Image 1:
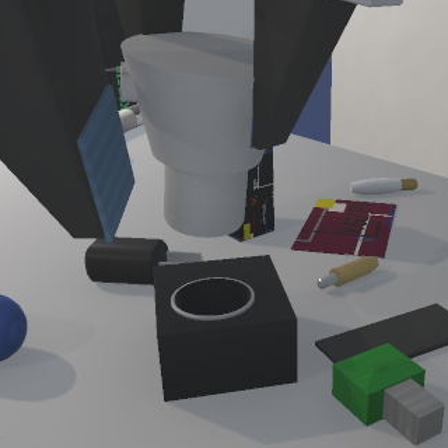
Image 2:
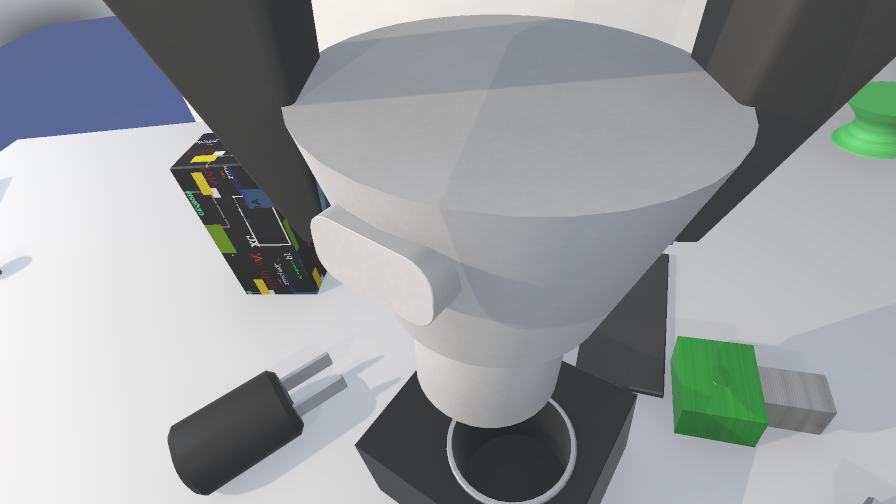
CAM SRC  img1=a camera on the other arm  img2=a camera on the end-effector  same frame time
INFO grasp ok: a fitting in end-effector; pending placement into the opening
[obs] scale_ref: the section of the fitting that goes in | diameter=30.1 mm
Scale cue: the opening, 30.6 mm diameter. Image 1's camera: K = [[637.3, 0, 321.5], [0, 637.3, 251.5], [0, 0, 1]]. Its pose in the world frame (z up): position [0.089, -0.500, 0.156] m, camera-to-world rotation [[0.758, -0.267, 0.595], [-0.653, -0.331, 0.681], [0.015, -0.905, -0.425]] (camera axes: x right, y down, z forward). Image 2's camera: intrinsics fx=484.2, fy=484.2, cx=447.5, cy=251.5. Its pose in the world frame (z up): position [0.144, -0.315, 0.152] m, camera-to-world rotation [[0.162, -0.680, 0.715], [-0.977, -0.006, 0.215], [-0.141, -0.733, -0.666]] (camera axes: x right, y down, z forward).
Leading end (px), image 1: (204, 219)
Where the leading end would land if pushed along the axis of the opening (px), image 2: (496, 436)
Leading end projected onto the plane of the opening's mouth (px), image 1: (209, 292)

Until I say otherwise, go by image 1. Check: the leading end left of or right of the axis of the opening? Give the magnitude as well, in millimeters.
Left, 1.3 mm

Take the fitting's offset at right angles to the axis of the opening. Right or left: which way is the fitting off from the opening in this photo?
It's off to the left.
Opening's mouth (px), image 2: (510, 439)
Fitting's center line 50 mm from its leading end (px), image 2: (503, 166)
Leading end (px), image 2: (486, 366)
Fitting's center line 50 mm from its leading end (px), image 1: (210, 90)

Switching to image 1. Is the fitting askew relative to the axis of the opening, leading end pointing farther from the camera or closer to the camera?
Farther

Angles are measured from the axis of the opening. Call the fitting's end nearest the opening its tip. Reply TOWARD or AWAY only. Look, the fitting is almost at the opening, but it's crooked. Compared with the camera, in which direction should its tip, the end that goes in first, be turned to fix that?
TOWARD
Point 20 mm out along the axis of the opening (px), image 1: (210, 250)
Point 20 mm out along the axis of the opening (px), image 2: (505, 398)
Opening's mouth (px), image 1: (213, 296)

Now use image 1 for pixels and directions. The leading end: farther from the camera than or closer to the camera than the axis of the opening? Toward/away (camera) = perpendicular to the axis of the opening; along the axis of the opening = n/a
Farther

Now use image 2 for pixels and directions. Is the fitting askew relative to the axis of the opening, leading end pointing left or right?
Left

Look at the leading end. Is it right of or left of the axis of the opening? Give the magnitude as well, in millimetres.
Left, 3.3 mm

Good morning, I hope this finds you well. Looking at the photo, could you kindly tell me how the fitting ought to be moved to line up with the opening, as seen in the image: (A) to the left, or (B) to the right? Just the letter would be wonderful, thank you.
B
